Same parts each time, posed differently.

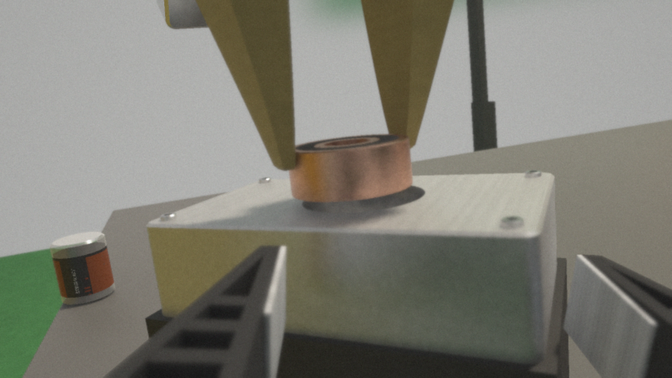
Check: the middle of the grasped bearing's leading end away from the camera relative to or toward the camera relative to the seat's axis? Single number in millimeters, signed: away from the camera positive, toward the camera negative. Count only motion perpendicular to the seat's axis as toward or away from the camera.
-1

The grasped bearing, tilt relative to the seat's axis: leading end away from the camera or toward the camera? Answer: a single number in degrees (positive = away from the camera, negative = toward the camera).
0.0

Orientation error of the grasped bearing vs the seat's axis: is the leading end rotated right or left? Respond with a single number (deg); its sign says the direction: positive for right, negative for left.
0.0
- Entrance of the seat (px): (363, 196)
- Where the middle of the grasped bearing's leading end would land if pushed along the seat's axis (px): (353, 198)
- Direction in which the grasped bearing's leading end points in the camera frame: [0.11, 0.98, 0.19]

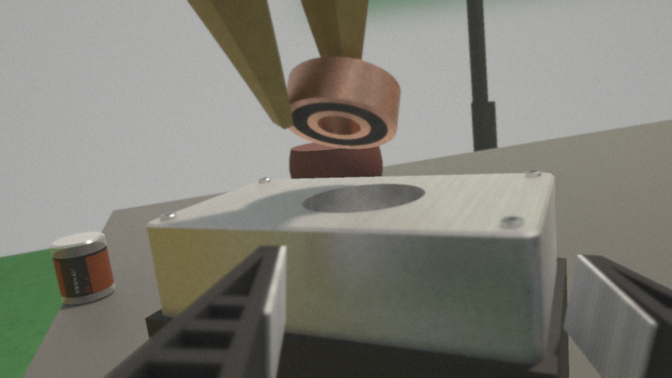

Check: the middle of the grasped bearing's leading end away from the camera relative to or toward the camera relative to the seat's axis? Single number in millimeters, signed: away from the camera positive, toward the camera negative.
+9

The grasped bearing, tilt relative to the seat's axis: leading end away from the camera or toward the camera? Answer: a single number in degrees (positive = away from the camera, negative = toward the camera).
-29.7

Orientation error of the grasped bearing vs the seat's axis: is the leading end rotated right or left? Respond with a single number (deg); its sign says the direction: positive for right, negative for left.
-12.7
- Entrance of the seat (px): (363, 196)
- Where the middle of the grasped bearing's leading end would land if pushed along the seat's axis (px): (346, 192)
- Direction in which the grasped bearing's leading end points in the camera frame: [-0.13, 0.94, -0.31]
